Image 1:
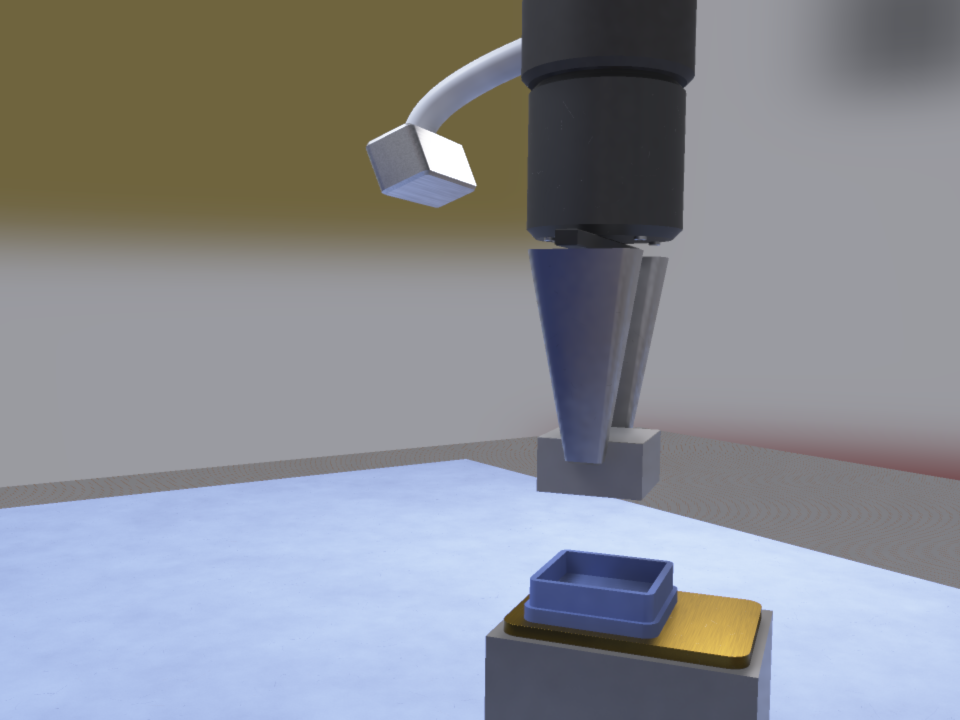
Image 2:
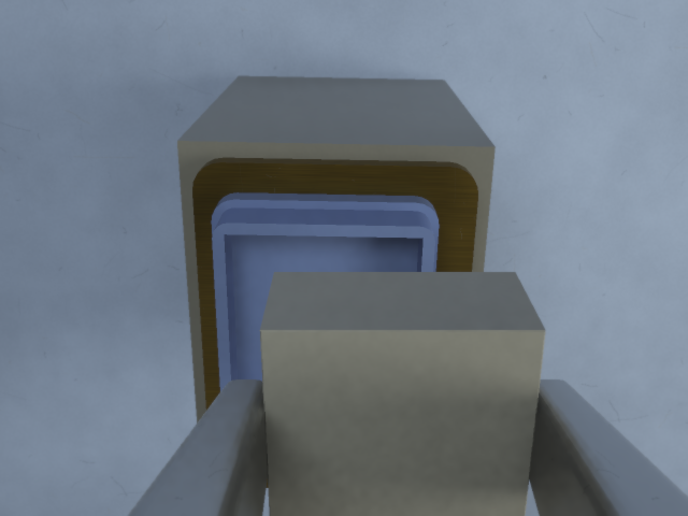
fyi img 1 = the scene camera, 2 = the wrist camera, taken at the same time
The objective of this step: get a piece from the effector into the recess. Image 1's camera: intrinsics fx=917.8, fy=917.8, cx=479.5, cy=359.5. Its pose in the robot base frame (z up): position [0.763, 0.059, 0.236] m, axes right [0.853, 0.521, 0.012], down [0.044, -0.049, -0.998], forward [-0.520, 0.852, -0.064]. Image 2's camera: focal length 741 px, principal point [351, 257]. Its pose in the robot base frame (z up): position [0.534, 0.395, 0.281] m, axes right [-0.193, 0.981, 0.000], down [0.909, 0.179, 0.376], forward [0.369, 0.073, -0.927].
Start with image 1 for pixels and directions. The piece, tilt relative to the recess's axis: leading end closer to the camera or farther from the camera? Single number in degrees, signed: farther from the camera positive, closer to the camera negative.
0

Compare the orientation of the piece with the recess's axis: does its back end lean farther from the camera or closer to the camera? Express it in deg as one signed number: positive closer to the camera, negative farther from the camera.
0
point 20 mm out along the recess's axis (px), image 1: [604, 522]

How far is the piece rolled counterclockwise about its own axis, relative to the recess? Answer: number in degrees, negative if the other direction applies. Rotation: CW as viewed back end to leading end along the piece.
1
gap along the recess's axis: 32.0 mm
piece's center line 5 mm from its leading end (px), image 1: [600, 474]
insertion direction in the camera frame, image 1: [-0.01, 1.00, 0.06]
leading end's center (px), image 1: [600, 486]
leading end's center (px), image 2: [392, 376]
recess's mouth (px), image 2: [323, 325]
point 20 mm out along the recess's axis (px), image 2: [319, 369]
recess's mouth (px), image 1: [603, 570]

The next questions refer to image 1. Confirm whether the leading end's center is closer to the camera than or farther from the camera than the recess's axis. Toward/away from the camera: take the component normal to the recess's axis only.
farther

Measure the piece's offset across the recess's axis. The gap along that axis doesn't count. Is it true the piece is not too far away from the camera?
No
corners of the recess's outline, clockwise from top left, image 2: [224, 234], [423, 238], [413, 407], [232, 404]
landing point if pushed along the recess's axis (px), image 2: [385, 303]
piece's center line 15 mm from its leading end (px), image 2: [396, 421]
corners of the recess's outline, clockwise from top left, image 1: [536, 578], [566, 551], [667, 562], [647, 592]
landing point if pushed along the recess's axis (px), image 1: [598, 559]
